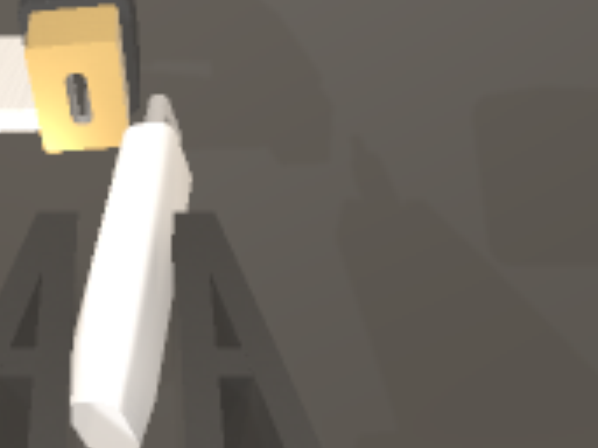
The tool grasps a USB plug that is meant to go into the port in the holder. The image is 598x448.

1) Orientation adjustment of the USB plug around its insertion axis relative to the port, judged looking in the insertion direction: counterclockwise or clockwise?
clockwise

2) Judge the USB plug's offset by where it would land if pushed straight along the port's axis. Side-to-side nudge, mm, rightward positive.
-11.0 mm

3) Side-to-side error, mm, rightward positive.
11.0 mm

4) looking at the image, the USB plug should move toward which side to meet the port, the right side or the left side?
the left side

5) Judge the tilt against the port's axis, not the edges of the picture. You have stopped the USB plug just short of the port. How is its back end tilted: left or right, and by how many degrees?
Left, 9°

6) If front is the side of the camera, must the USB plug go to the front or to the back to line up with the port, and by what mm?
To the front, 1.7 mm.

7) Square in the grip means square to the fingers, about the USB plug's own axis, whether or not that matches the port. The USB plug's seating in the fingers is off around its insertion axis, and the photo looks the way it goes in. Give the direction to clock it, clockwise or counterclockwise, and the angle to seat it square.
clockwise, 18°

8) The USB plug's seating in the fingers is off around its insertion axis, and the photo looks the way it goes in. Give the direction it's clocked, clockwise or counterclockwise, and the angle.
counterclockwise, 18°
